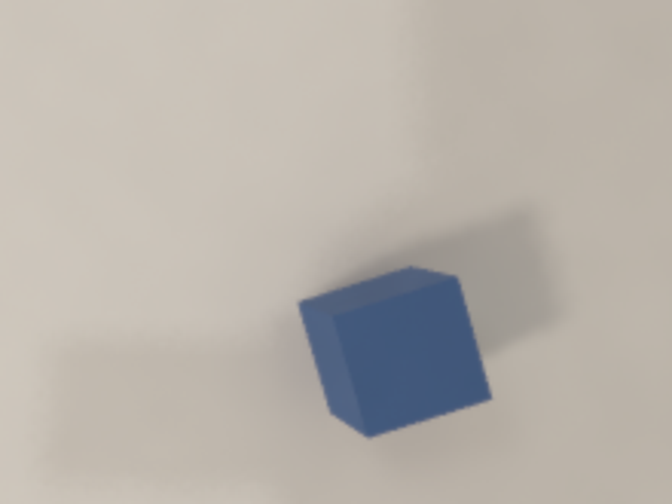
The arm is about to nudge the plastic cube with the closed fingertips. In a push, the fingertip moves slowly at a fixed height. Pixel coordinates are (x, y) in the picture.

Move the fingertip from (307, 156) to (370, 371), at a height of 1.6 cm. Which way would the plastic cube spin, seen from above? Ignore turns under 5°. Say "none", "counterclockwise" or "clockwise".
counterclockwise
